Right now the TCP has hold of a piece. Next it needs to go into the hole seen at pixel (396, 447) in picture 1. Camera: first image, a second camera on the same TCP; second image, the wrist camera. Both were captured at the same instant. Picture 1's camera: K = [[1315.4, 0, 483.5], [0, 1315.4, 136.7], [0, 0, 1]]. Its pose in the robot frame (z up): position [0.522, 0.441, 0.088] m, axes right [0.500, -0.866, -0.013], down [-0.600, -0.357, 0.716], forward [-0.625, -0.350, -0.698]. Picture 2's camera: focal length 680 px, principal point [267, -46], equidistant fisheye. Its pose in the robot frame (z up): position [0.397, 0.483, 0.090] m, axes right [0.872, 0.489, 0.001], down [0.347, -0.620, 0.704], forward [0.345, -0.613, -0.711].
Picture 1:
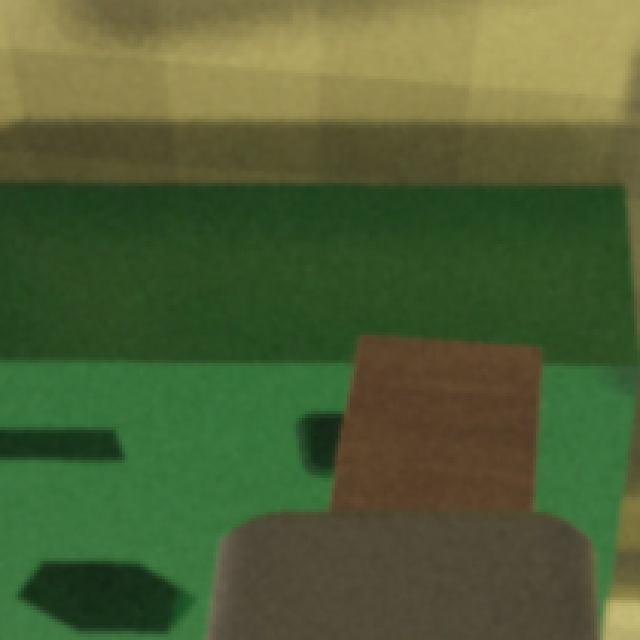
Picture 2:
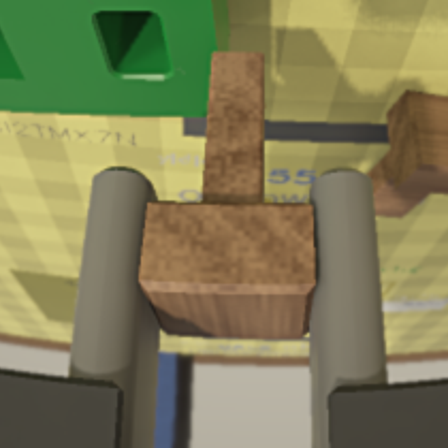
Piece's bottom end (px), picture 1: [450, 369]
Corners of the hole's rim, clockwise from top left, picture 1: [299, 416], [487, 418], [488, 476], [310, 475]
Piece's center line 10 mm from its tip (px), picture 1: [438, 476]
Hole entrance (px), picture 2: [134, 47]
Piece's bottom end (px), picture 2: [239, 81]
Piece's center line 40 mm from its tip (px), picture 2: [230, 309]
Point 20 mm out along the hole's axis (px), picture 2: [118, 152]
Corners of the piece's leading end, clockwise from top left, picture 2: [211, 51], [264, 52], [265, 108], [217, 108]
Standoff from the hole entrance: 3.0 mm
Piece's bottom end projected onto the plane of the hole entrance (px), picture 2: [240, 67]
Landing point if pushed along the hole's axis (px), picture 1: [451, 340]

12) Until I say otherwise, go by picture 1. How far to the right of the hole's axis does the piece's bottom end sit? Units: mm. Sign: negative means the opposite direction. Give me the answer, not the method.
4.5

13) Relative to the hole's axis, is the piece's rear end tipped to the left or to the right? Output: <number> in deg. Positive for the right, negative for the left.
-3.8

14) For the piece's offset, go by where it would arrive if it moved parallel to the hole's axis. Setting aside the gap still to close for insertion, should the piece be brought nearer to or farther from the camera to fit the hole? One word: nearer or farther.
farther
